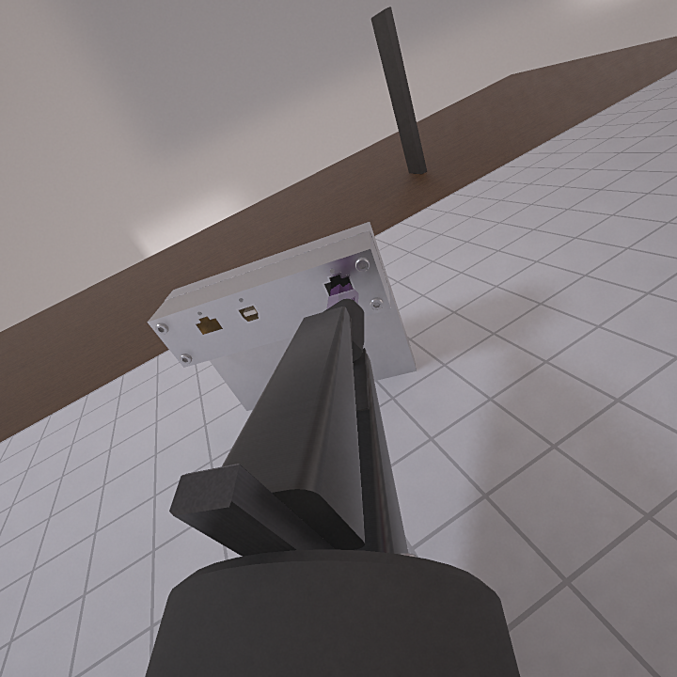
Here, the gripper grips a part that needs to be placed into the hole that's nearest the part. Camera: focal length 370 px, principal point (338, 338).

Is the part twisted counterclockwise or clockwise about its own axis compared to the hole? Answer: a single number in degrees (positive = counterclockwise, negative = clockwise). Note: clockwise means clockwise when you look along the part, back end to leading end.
19

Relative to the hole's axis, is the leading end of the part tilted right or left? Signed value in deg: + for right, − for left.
0

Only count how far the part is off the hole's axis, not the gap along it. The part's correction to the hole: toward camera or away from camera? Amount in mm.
Away from camera, 1.2 mm.

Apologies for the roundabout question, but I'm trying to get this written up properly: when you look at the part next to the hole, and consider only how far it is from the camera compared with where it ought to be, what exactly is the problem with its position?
It's too close to the camera

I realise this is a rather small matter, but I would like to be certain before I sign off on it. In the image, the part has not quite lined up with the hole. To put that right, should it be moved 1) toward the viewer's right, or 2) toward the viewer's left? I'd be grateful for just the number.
2

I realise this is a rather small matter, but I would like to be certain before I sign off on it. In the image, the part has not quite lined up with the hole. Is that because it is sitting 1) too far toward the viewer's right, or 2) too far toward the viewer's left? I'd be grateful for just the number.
1

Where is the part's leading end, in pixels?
(343, 294)

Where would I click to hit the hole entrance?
(338, 286)

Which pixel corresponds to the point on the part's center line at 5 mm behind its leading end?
(342, 301)

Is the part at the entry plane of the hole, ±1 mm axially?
no

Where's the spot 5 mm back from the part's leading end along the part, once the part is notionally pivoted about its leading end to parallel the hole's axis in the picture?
(342, 300)

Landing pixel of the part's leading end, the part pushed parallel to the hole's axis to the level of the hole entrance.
(344, 284)

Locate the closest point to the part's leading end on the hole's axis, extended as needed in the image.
(337, 296)
